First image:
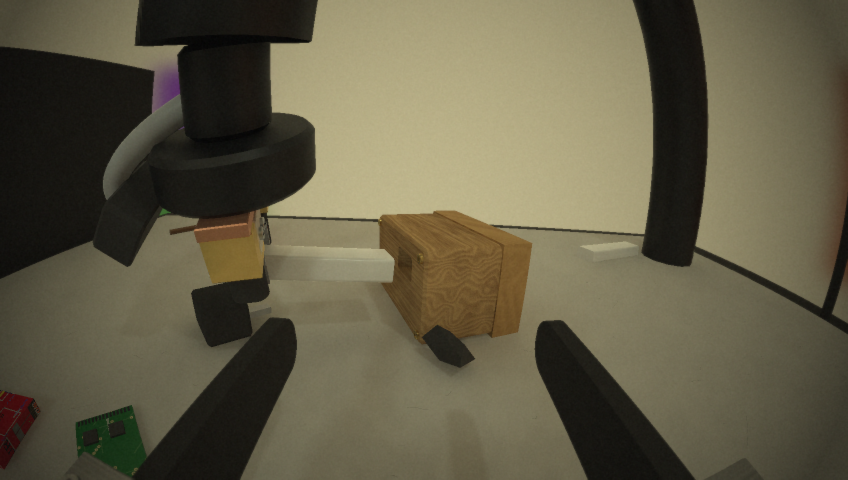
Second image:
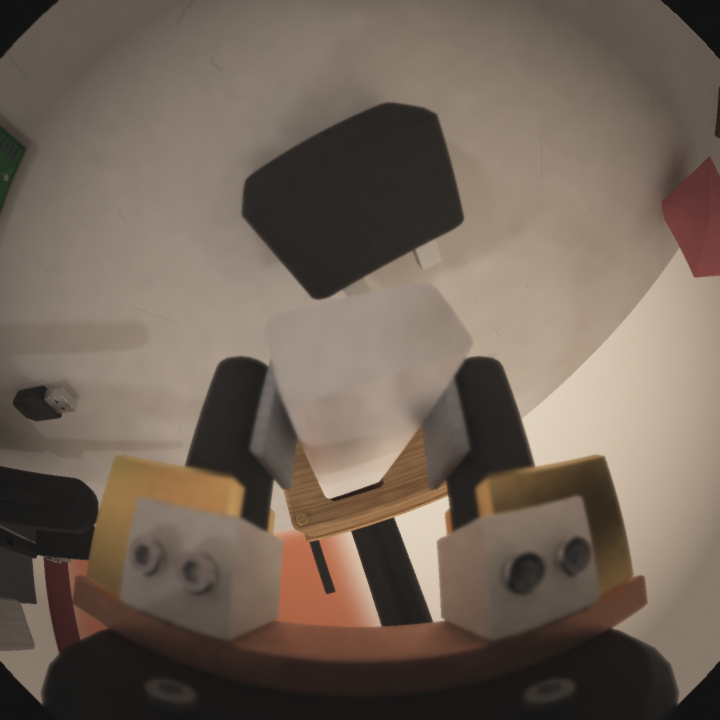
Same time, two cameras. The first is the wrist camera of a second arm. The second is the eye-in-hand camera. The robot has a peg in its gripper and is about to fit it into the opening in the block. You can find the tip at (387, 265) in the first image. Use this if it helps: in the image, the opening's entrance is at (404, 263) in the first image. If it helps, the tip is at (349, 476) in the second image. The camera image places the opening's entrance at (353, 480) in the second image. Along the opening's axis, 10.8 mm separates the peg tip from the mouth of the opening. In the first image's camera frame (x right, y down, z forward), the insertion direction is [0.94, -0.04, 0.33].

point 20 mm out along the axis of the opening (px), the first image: (371, 265)
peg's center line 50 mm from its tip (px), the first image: (300, 262)
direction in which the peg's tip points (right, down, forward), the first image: [0.94, 0.04, 0.34]
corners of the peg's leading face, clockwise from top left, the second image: (316, 471), (371, 453), (382, 480), (326, 499)
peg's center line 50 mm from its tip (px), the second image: (354, 444)
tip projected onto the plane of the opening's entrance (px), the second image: (349, 482)
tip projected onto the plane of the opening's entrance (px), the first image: (405, 263)

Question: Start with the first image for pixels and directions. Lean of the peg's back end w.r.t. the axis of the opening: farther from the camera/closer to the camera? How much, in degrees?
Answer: closer, 1 deg

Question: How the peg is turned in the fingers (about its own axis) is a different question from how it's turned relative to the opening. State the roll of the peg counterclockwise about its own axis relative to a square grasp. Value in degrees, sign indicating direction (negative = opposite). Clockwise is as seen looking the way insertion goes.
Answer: 20

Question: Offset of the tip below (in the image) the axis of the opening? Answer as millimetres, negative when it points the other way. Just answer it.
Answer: 0.3

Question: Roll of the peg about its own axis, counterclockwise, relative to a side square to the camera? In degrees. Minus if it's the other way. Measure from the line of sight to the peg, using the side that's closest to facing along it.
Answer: -16

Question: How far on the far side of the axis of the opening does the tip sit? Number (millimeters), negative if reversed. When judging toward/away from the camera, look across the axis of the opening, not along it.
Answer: -2.0

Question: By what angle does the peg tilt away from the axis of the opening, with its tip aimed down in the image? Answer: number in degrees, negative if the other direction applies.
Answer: 5

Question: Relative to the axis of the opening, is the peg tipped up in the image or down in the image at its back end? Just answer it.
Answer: up

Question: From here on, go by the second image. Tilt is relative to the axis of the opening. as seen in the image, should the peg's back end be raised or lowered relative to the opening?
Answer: it should be raised.

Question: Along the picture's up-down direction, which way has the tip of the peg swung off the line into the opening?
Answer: Upward
